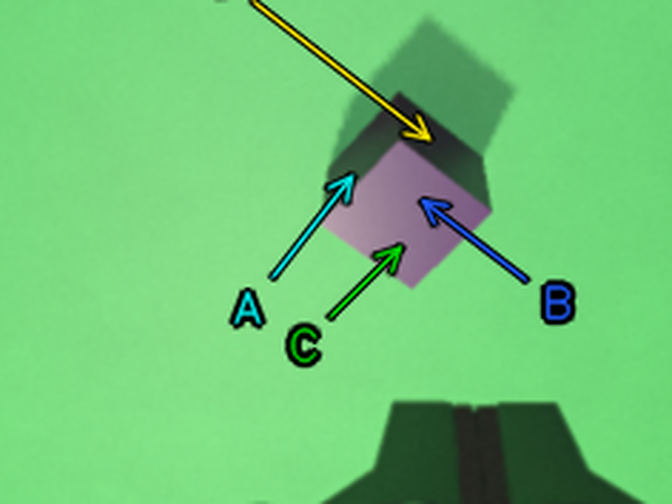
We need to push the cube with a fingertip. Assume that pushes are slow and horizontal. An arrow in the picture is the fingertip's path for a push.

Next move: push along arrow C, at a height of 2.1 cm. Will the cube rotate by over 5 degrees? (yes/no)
yes
